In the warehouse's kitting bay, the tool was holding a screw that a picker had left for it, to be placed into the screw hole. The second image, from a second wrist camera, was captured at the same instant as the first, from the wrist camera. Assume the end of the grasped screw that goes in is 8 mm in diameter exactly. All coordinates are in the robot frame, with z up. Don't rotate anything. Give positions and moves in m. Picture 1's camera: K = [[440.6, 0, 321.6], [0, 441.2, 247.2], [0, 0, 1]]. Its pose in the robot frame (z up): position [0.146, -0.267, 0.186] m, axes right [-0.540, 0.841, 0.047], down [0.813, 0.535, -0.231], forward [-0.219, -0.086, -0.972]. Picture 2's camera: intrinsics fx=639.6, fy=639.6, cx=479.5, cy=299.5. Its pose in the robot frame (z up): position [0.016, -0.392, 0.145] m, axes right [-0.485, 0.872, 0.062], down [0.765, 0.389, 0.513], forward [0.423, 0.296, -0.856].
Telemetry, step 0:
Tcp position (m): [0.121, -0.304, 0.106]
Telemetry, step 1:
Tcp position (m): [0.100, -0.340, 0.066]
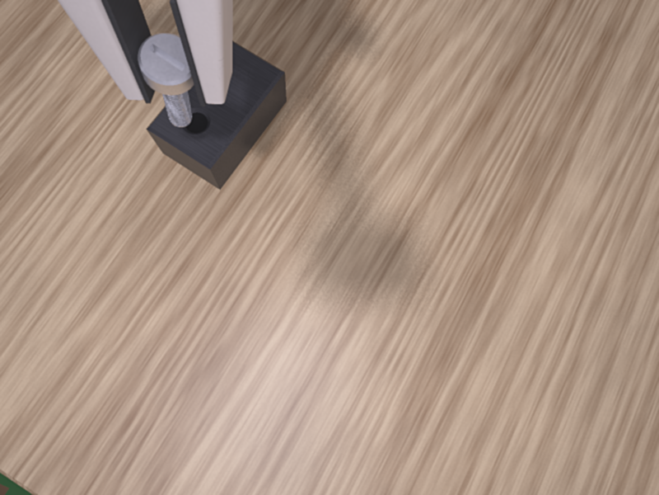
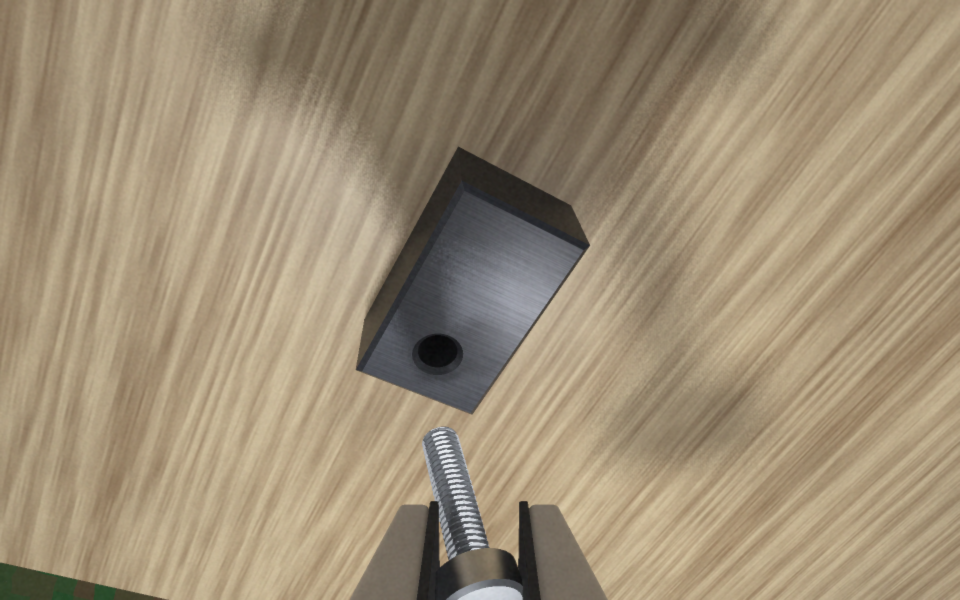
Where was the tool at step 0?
[0.121, -0.304, 0.106]

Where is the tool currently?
[0.100, -0.340, 0.066]

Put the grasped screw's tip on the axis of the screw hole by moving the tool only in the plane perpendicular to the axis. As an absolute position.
[0.092, -0.344, 0.066]
